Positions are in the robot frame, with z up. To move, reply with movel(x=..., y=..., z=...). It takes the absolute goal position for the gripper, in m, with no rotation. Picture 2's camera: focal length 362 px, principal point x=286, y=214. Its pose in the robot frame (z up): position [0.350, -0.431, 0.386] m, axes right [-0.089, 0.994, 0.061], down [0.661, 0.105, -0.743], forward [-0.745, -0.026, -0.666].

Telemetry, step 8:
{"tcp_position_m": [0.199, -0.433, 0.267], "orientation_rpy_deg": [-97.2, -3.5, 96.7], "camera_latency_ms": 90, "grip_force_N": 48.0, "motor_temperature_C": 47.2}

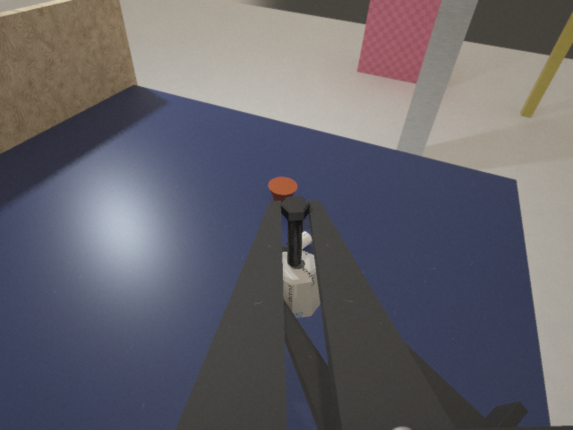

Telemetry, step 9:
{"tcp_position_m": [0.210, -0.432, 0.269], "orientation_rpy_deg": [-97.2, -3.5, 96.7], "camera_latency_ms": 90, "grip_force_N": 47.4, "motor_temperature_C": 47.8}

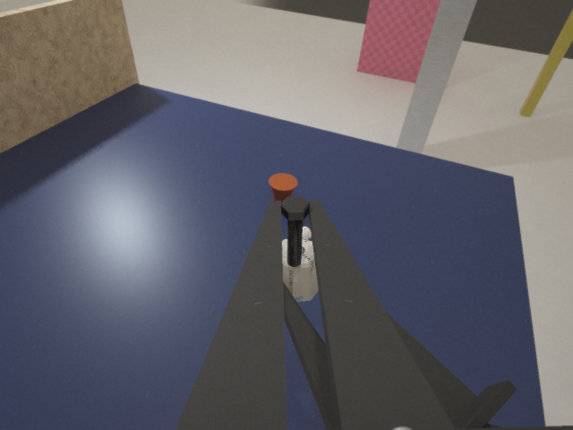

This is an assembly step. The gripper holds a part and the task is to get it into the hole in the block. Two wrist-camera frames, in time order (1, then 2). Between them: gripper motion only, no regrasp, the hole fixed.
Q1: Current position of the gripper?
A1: [0.210, -0.432, 0.269]
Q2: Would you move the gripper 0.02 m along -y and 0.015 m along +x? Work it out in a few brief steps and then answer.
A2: Now at [0.210, -0.432, 0.269]
Move by [0.015, -0.020, 0.000]
x: 0.210 + 0.015 = 0.225
y: -0.432 - 0.020 = -0.452
z: 0.269 + 0.000 = 0.269
=> movel(x=0.225, y=-0.452, z=0.269)
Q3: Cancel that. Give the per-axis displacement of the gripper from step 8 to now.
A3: [0.011, 0.001, 0.002]
